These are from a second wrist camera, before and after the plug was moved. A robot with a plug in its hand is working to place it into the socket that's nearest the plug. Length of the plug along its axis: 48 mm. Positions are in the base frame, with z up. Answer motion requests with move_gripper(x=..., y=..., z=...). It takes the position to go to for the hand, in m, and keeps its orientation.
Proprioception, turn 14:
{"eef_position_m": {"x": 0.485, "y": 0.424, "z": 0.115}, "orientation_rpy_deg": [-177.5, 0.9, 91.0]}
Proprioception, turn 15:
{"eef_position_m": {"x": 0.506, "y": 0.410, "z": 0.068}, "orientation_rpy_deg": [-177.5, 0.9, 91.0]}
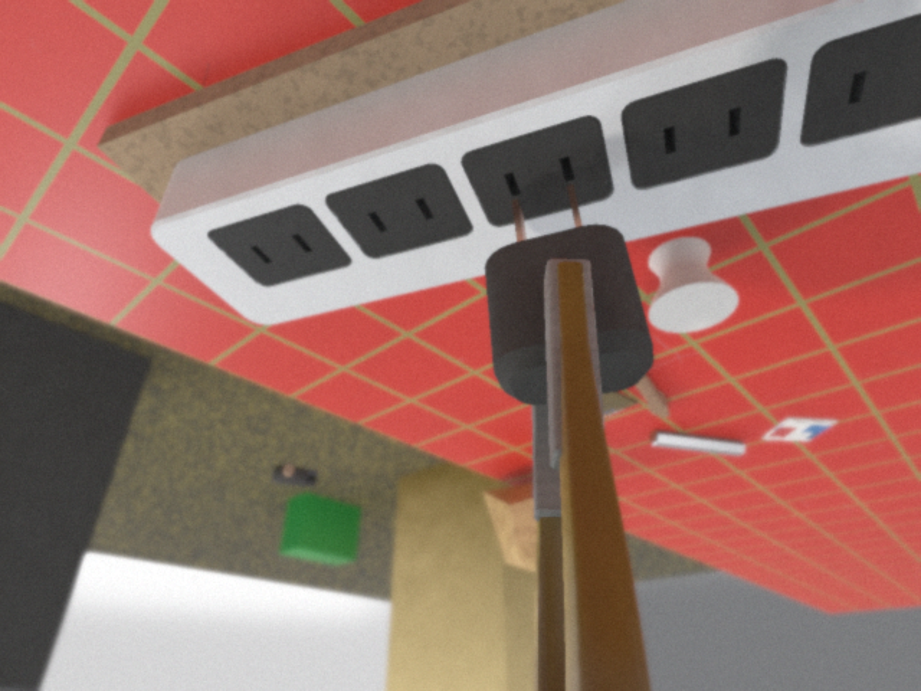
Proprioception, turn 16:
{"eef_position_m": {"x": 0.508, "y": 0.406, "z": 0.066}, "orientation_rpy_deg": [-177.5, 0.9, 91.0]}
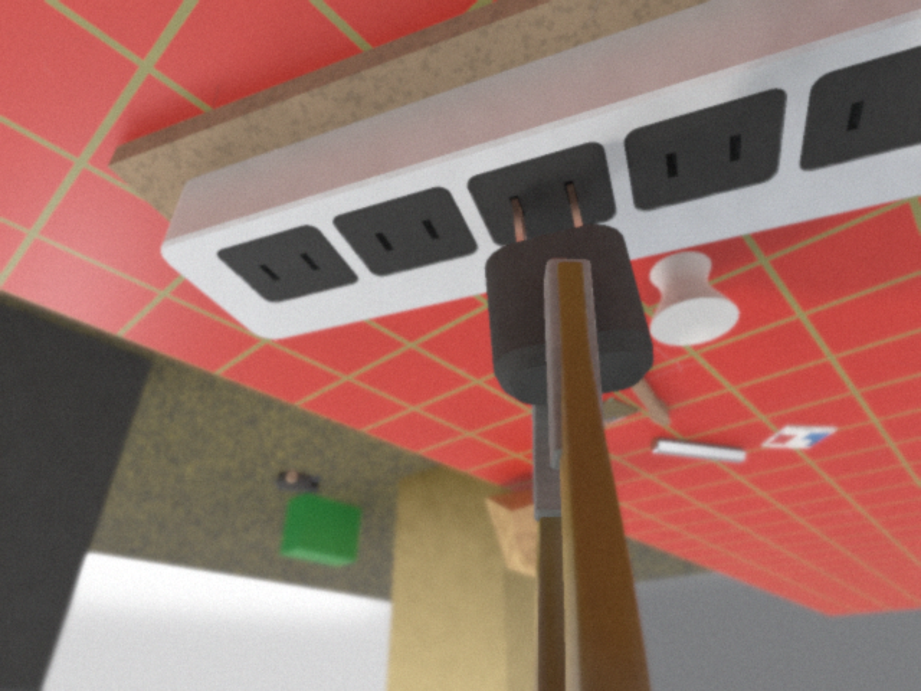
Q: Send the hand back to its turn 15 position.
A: move_gripper(x=0.506, y=0.410, z=0.068)
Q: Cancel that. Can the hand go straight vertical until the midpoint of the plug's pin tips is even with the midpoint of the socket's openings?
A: move_gripper(x=0.508, y=0.406, z=0.066)
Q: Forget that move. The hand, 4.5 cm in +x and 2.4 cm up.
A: move_gripper(x=0.553, y=0.406, z=0.090)
